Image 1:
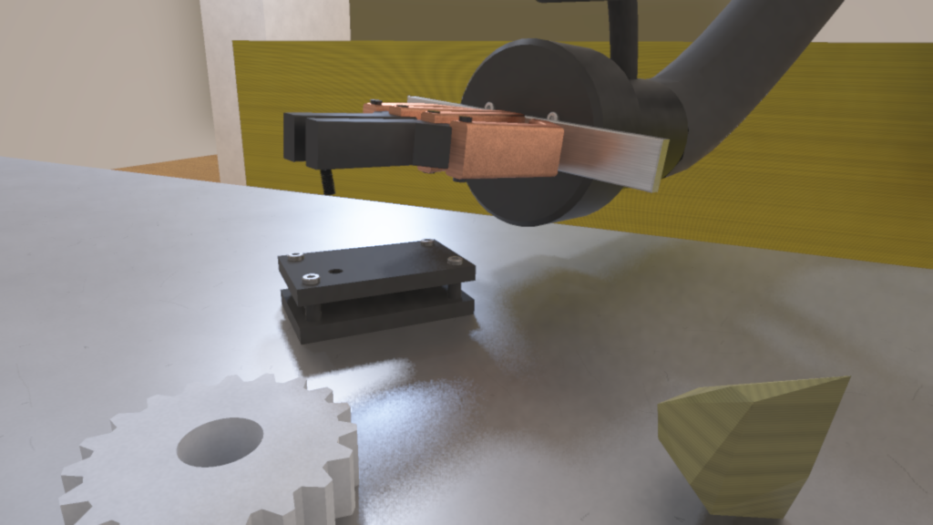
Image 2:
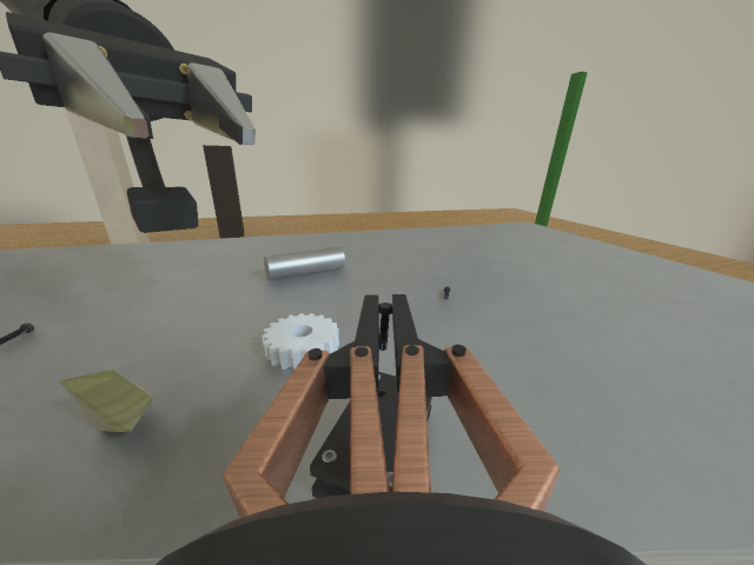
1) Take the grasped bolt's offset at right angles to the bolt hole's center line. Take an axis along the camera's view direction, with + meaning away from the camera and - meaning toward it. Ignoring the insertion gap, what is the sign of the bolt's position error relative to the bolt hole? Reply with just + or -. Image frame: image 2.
+
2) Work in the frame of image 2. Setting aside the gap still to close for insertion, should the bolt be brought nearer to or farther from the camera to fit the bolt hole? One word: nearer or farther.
nearer
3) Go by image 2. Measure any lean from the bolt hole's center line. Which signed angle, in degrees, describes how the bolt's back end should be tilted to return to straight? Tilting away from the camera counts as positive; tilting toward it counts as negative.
-6.7°
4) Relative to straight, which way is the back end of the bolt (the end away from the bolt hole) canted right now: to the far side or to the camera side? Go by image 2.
Far side
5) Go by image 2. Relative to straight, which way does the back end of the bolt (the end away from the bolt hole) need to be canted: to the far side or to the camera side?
Camera side
